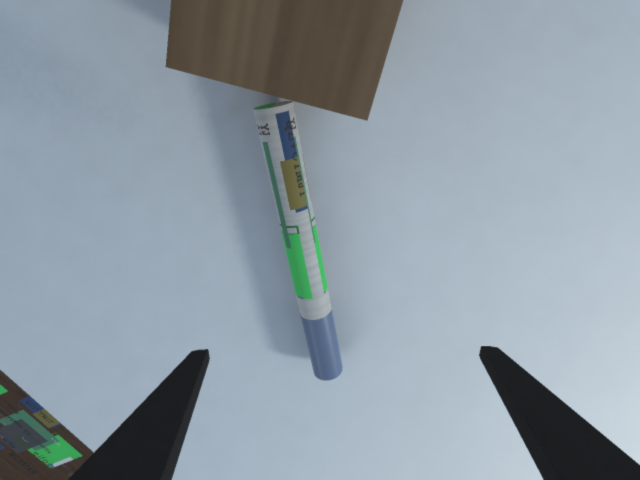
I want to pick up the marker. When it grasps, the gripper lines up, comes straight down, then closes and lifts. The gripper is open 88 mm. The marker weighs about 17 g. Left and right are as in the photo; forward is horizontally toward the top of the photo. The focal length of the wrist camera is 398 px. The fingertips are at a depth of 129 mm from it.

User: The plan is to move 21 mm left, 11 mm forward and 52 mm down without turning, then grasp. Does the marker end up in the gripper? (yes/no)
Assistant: no

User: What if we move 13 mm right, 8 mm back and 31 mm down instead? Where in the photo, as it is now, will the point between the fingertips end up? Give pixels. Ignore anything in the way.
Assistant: (371, 314)

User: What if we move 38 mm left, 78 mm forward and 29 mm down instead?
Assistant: (220, 87)

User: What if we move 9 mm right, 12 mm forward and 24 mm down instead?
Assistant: (366, 283)

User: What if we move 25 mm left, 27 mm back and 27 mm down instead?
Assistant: (278, 358)

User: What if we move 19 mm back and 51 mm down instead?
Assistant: (335, 307)

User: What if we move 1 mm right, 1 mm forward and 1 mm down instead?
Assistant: (348, 348)

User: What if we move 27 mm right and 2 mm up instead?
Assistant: (430, 356)
